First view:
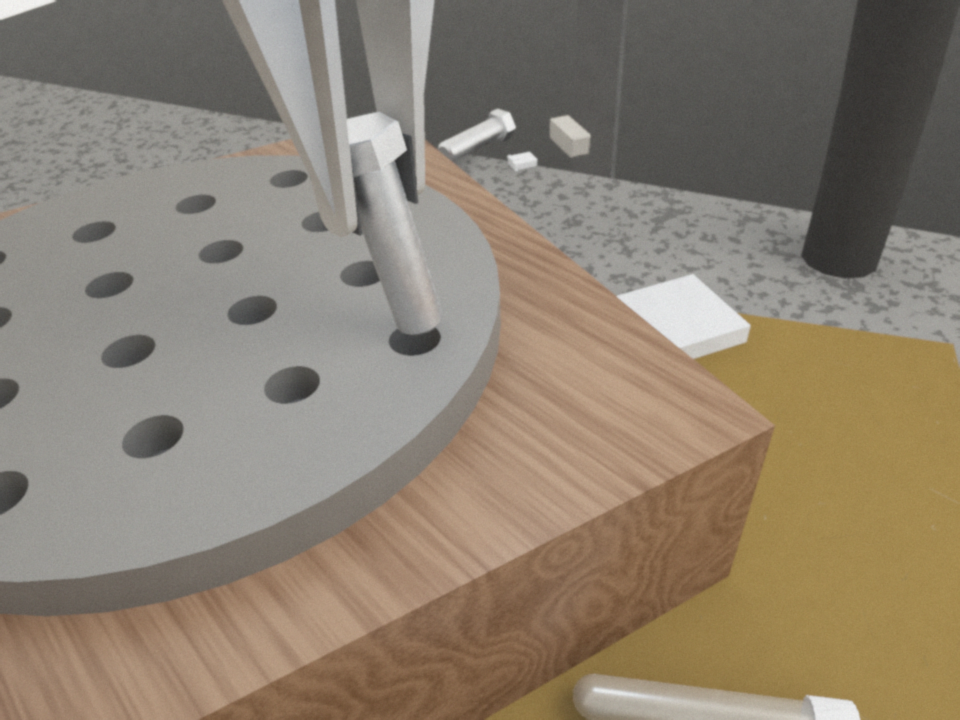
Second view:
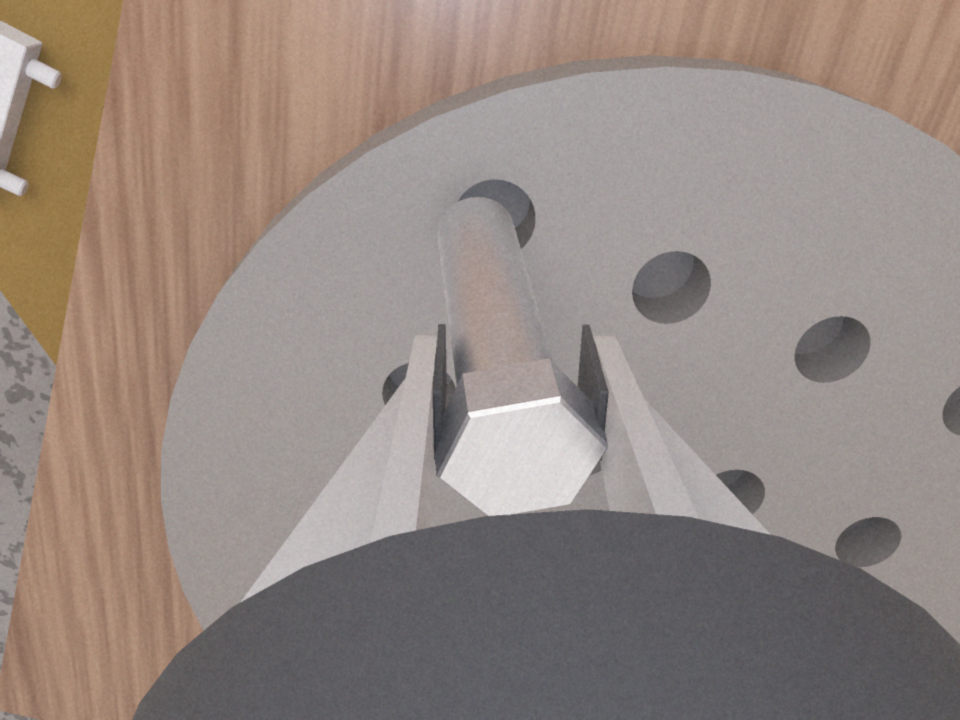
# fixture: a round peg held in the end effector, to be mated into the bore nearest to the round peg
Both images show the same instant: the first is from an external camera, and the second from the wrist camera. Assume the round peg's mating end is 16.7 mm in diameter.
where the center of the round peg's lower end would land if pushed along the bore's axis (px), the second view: [474, 222]
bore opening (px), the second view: [494, 220]
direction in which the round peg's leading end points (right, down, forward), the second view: [-0.10, -0.61, 0.79]
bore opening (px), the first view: [414, 338]
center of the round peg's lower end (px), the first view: [421, 324]
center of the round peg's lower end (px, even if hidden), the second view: [474, 227]
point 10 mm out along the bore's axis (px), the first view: [411, 316]
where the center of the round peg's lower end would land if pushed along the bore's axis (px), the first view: [422, 331]
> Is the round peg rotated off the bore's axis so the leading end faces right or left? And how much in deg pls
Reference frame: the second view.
3 deg left
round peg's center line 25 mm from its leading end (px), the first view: [400, 264]
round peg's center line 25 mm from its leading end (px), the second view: [487, 290]
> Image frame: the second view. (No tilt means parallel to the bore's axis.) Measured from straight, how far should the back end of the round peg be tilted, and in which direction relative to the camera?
10°, toward the camera
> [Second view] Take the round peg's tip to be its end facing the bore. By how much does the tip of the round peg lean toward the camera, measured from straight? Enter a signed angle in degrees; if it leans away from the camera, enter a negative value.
10°
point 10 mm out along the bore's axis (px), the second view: [496, 235]
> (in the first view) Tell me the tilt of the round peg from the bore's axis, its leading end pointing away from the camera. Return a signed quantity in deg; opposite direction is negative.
-4
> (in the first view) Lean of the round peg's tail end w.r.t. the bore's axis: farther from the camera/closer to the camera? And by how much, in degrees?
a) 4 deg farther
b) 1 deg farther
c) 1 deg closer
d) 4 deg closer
a
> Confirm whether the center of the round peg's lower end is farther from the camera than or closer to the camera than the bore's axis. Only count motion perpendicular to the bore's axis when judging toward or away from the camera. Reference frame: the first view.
farther
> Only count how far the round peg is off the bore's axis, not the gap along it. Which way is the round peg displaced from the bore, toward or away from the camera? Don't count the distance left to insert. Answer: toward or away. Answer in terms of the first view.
away
